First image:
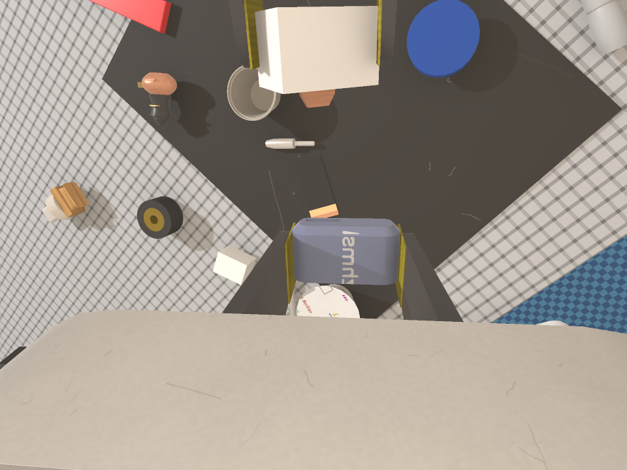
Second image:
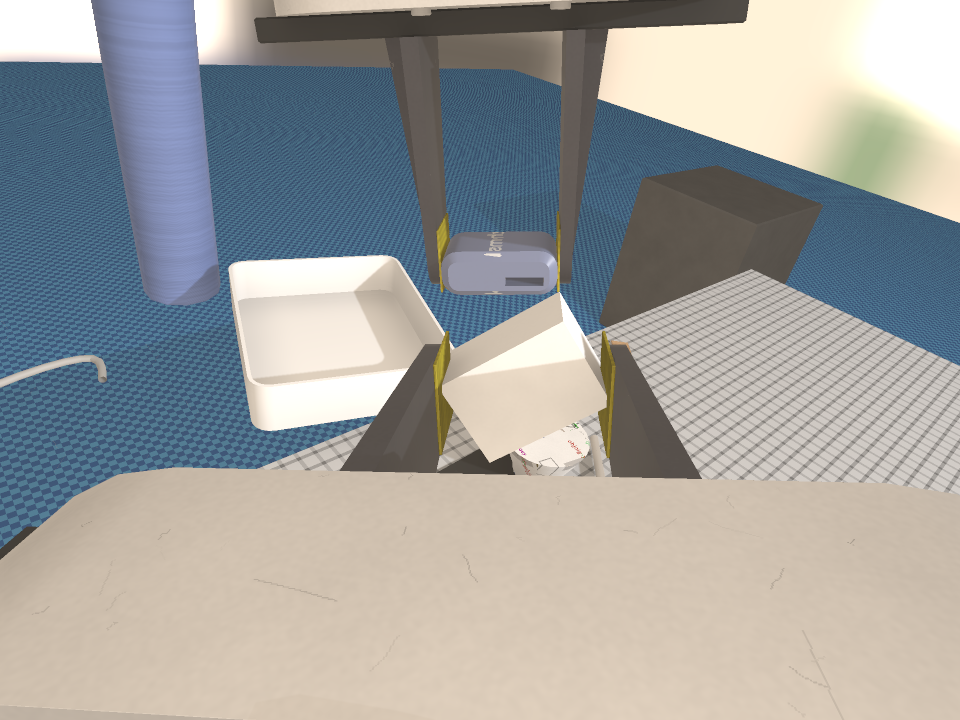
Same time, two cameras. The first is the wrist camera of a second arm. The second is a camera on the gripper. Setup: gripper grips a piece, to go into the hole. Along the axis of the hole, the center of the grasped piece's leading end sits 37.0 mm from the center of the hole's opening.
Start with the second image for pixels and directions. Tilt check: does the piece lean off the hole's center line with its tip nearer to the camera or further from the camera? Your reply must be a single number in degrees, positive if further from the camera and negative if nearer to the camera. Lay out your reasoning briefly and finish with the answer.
If it were straight, the piece would be seen about 31° from end-on
It's seen about 22° from end-on
Its rear end leans 31 - 22 = 9° nearer to the camera, so its tip points further from the camera
Answer: 9
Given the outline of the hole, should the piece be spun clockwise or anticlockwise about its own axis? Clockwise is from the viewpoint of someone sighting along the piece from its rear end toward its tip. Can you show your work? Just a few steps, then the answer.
Across its tip, its midline runs from (514, 355) to (538, 342)
Matched to the hole, that would run from (512, 348) to (540, 348)
So it's rolled about 30° anticlockwise
Answer: clockwise
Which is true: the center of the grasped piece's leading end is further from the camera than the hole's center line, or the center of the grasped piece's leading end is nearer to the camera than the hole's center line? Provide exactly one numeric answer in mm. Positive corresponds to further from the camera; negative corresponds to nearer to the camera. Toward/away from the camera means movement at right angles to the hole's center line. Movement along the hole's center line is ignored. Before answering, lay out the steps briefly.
The second image: tip at (526, 348), hole at (524, 281)
The first image: tip at (317, 106), hole at (322, 220)
Let g be the gap along the axis, d the offset away from the second image's camera, and s the offset to the right in the second image
s ≈ 1.5 mm
In the second image it looks 16.9 mm out along the axis: 0.42 g + 0.91 d - 0.01 s = 16.9
In the first image it looks 36.0 mm out along the axis: 0.96 g + 0.28 d + 0.04 s = 36.0
Solving: g = 37.0 mm, d = 1.5 mm
Answer: 1.5
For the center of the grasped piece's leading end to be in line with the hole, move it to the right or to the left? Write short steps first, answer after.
Tip at (526, 348), hole at (524, 281)
Gap along the axis ≈ 37.0 mm
Pushed straight in, it lands at (528, 286)
Its miss has a component of 4.8 px to the right
Scale that way ≈ 3.28 px/mm
Offset = 4.8 / 3.28 = 1.5 mm
Answer: left
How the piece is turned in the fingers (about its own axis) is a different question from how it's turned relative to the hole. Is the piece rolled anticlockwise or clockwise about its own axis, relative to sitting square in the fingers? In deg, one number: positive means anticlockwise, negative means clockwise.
30
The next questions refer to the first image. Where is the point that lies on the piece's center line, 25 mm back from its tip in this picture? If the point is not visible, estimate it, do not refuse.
(315, 15)
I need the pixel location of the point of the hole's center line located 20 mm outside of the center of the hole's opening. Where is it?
(322, 161)
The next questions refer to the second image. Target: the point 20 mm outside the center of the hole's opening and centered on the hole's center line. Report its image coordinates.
(522, 311)
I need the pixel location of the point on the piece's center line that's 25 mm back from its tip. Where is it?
(524, 392)
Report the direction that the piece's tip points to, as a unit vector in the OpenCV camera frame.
[0.08, -0.39, 0.92]
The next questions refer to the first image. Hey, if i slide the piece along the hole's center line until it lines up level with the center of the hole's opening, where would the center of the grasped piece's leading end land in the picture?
(319, 219)
